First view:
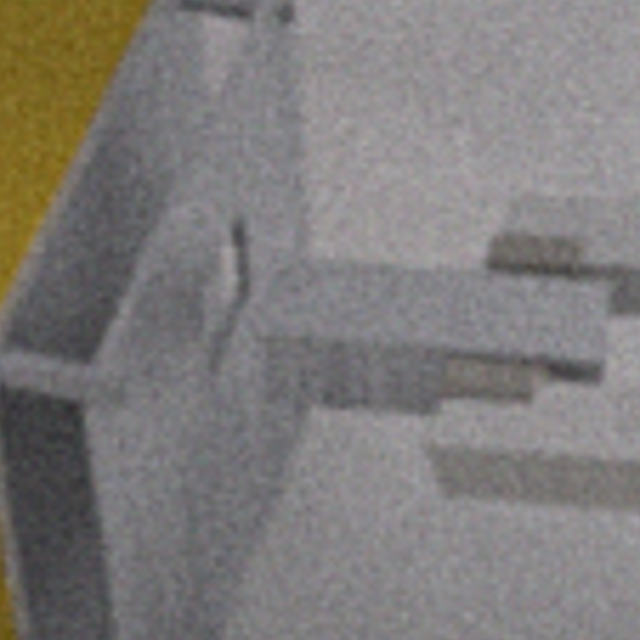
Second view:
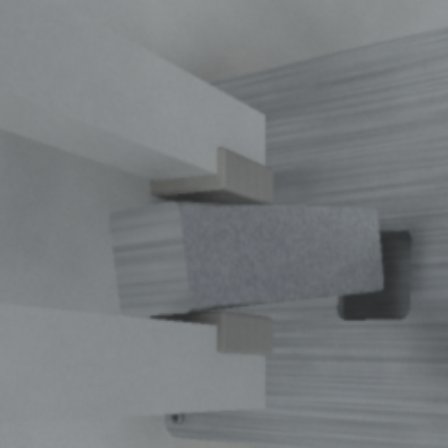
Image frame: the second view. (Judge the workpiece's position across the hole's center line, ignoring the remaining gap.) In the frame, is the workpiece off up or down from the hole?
up

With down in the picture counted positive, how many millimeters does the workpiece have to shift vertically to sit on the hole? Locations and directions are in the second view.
3.8 mm

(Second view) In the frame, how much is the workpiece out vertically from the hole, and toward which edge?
3.8 mm, toward the top edge

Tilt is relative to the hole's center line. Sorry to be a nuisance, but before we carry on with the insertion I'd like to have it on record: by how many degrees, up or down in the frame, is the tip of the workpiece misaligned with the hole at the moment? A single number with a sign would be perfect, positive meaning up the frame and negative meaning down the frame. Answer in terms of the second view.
+9°

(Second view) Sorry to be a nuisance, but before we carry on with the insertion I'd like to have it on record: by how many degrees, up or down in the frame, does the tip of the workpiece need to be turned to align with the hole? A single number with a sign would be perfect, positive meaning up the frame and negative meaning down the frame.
-9°

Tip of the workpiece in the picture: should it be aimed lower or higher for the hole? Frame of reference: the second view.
lower

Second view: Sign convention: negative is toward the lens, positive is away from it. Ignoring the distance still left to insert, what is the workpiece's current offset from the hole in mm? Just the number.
2.1
